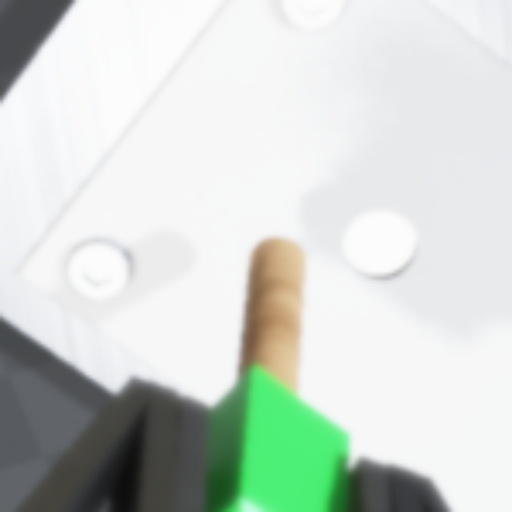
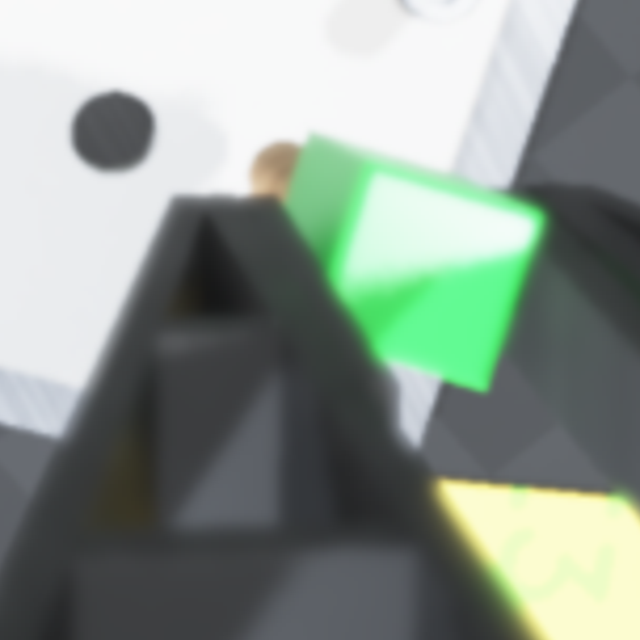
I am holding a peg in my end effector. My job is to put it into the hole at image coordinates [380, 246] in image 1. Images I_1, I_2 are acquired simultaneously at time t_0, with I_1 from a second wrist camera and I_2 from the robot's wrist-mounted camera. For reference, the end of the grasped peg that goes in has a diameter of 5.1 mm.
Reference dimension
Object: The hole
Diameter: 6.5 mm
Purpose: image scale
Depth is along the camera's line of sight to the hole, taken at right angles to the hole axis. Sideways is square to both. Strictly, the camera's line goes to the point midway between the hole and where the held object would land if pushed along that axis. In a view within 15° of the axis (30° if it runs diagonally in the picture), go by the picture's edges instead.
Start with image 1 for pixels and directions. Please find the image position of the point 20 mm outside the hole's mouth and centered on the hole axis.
(395, 333)

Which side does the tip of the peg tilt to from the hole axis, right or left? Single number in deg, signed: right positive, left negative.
4.8

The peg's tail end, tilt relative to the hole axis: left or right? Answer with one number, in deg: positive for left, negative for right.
4.8

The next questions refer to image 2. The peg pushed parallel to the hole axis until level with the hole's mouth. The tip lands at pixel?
(253, 124)

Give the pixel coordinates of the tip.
(284, 176)

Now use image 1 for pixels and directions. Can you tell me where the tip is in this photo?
(277, 261)

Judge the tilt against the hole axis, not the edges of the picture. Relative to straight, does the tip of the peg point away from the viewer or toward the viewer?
toward

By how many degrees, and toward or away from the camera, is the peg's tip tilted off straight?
9.9 degrees, toward the camera.

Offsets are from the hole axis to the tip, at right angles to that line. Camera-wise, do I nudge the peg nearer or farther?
farther

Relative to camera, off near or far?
Near

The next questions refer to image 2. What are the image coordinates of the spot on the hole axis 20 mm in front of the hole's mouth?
(150, 223)

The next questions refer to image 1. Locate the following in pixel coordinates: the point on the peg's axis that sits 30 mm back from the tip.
(259, 477)

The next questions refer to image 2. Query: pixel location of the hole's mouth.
(114, 132)

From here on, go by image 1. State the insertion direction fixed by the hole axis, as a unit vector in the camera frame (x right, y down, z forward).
[-0.01, -0.46, 0.89]

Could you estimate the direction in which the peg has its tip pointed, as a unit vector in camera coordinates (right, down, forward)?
[0.05, -0.61, 0.79]

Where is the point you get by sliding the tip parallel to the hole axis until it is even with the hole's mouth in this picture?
(274, 212)

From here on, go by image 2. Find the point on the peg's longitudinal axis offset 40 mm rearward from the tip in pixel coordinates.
(422, 271)
